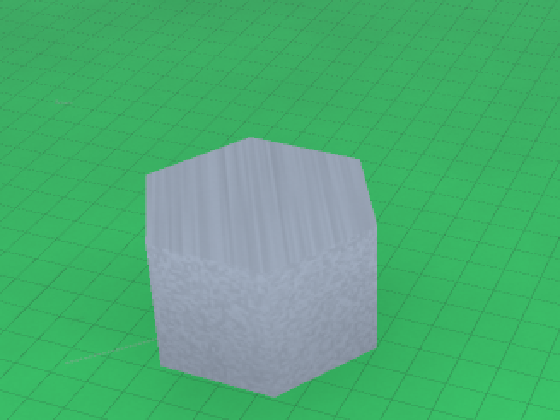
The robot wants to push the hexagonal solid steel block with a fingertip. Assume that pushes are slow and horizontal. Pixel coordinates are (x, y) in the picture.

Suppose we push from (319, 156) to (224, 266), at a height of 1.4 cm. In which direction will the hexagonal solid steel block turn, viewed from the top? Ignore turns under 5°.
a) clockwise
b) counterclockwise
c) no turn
b
